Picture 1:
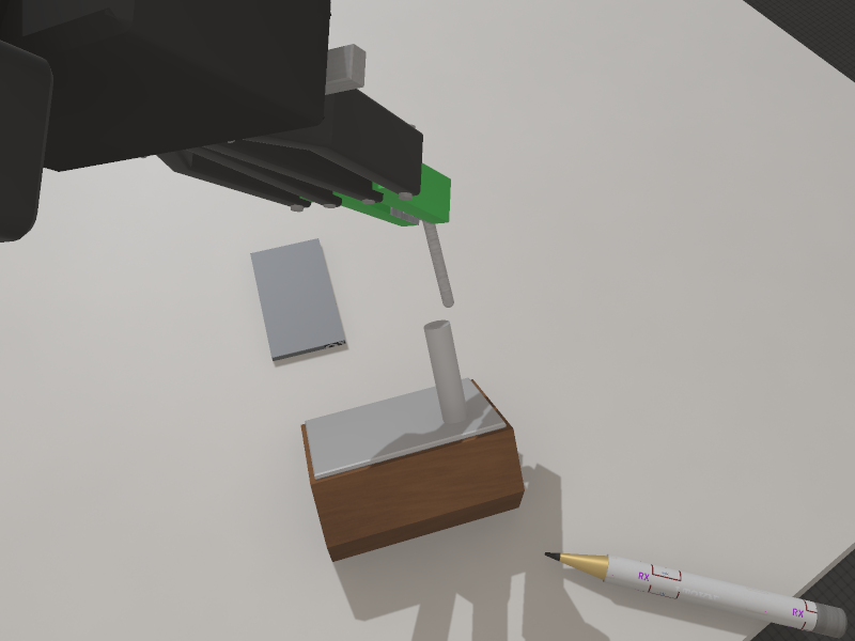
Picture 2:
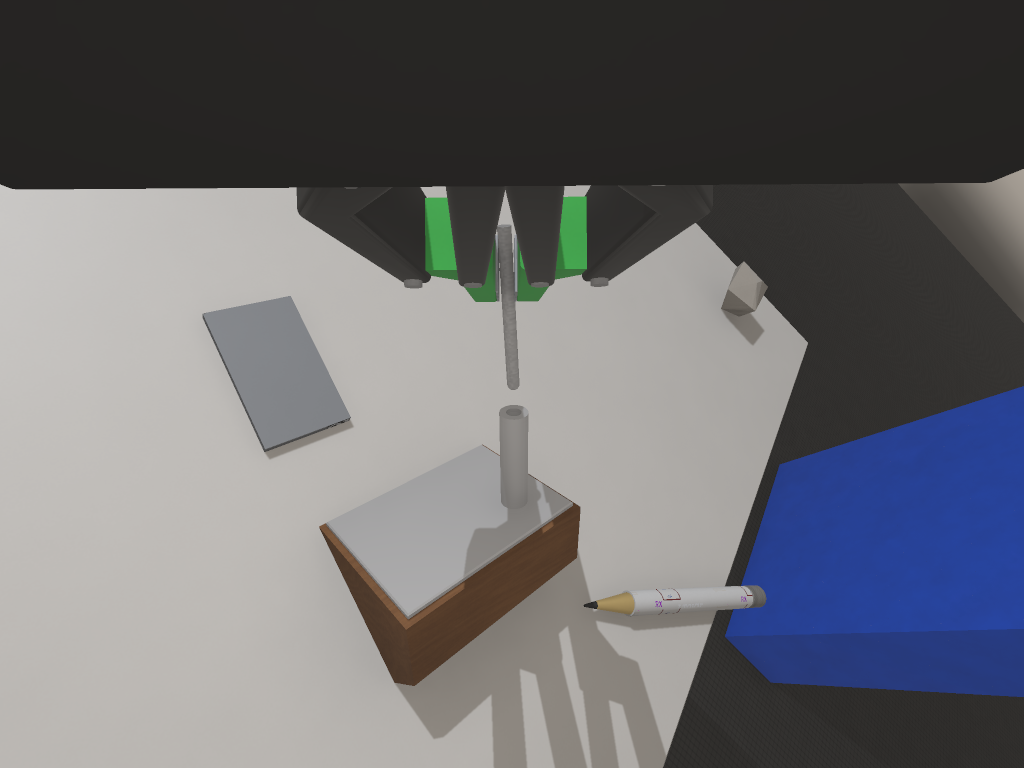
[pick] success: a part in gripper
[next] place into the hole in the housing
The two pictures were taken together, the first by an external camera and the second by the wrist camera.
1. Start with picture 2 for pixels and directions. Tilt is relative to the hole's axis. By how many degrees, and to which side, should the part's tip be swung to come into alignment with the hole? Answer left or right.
3 degrees, left
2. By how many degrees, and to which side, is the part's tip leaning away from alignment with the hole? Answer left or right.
3 degrees, right
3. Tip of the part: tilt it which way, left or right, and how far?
3° to the left
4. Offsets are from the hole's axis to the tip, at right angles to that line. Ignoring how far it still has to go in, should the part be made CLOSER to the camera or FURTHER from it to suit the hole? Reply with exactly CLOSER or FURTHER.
CLOSER
